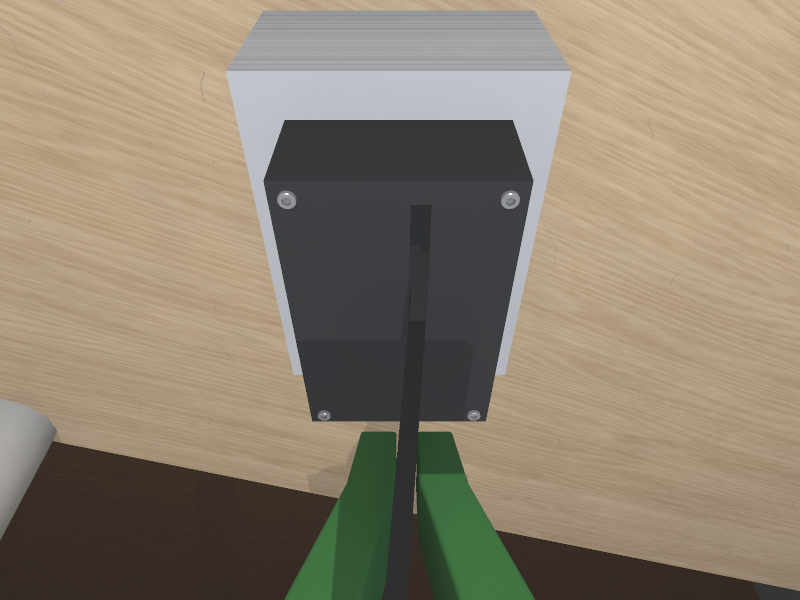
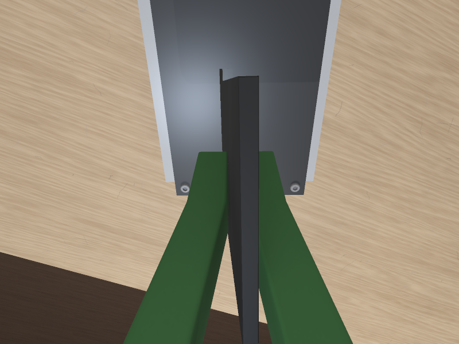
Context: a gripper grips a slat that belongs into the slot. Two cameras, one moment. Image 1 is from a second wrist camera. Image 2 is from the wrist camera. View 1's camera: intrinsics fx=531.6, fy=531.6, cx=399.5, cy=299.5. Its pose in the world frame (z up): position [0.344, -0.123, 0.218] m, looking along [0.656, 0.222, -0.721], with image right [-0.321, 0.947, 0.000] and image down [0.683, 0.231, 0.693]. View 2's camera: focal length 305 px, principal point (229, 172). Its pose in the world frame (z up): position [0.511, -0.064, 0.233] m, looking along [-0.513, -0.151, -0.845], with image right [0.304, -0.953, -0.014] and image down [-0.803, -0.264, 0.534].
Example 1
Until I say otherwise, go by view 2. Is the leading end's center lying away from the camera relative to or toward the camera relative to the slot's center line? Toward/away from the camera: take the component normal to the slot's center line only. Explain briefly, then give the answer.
View 2: leading end at (226, 148), slot at (227, 132)
View 1: leading end at (420, 309), slot at (418, 288)
Let g be the gap along the axis, d the offset away from view 2's camera, and s the offset to the right in view 2
s ≈ 0.0 mm
In view 2 it looks 7.3 mm out along the axis: 0.42 g + 0.91 d = 7.3
In view 1 it looks 6.4 mm out along the axis: 0.68 g - 0.73 d - 0.08 s = 6.4
Solving: g = 12.1 mm, d = 2.5 mm
=> away

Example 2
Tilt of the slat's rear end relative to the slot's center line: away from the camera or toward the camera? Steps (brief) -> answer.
If it were straight, the slat would be seen about 28° from end-on
It's seen about 12° from end-on
Its rear end leans 28 - 12 = 16° toward the camera, so its leading end points away from the camera
=> toward

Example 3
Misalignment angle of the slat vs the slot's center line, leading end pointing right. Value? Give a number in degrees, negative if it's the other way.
-4

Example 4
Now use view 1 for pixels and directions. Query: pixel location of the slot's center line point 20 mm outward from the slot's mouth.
(420, 335)

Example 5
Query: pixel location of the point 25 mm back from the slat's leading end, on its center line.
(414, 390)

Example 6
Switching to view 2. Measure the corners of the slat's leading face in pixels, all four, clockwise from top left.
(220, 81), (229, 81), (232, 208), (224, 208)

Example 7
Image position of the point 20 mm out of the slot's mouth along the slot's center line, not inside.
(226, 152)

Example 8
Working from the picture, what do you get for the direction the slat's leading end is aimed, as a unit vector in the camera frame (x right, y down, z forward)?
[-0.07, -0.27, 0.96]

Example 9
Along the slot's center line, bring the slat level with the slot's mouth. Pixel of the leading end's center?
(227, 137)

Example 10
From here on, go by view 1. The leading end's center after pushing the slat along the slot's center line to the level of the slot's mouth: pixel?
(419, 282)
